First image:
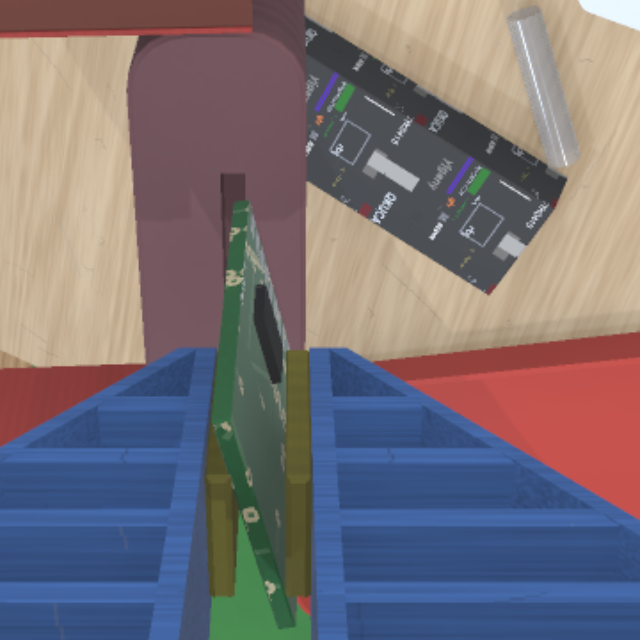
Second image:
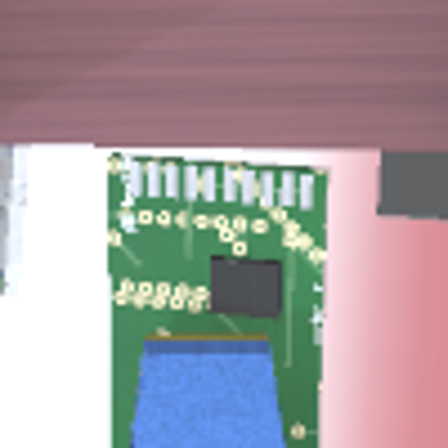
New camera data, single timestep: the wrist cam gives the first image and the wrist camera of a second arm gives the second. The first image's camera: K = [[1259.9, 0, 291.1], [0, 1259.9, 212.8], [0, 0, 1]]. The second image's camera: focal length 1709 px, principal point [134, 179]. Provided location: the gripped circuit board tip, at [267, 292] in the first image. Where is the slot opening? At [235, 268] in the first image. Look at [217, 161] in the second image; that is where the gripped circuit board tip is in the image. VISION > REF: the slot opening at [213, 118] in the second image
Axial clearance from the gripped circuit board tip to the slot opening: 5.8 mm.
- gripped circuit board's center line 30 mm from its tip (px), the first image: [258, 480]
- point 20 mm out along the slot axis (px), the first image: [227, 378]
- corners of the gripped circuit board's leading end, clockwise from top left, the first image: [233, 201], [249, 198], [298, 376], [283, 379]
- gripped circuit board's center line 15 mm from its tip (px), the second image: [215, 297]
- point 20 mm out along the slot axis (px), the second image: [208, 303]
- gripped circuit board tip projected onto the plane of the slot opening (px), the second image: [218, 108]
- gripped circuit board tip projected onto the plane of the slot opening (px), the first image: [268, 264]
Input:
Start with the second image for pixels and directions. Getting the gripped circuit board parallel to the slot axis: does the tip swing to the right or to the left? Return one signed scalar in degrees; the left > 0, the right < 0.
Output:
-1
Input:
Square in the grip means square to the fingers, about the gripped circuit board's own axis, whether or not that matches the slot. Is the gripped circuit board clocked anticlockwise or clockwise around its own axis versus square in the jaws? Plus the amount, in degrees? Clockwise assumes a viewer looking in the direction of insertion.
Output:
anticlockwise, 13 degrees
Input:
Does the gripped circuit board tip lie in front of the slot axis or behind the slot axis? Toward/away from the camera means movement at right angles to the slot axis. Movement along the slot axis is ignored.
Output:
behind
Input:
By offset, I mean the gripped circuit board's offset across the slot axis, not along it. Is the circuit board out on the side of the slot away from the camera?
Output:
Yes
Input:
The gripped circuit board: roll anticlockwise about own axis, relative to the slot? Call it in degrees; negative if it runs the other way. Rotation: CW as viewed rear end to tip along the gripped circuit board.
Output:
+13
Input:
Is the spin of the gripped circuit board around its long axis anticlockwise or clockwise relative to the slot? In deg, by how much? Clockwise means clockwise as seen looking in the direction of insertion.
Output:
anticlockwise, 13 degrees
